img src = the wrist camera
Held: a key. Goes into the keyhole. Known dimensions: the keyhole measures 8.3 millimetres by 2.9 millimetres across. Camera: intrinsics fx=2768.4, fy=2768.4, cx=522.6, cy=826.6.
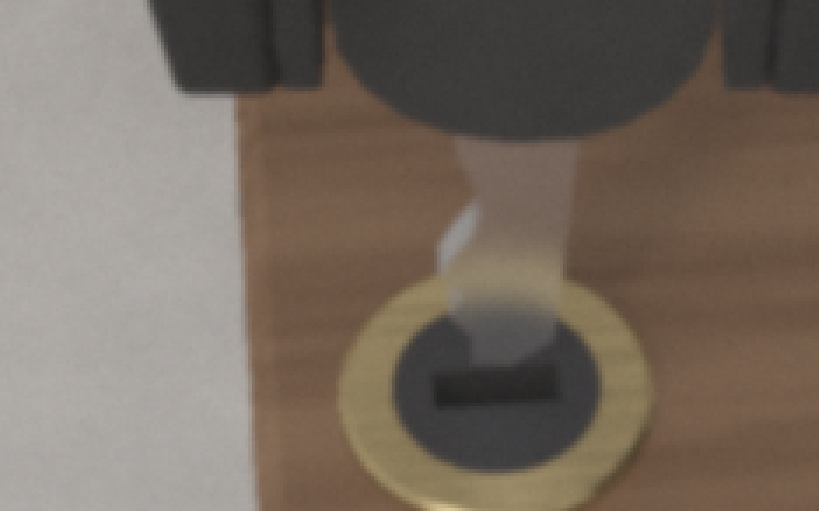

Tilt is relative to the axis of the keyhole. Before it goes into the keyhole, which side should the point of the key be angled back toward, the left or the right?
It should be angled back toward the right.

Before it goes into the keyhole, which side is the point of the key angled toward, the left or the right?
It's angled toward the left.

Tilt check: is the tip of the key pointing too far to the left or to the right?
left

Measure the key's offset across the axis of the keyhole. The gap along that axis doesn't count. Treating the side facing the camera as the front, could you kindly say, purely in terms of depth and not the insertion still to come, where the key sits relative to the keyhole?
Behind it

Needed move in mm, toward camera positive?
1.5 mm

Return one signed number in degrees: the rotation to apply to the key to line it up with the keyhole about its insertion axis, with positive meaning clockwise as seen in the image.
-5
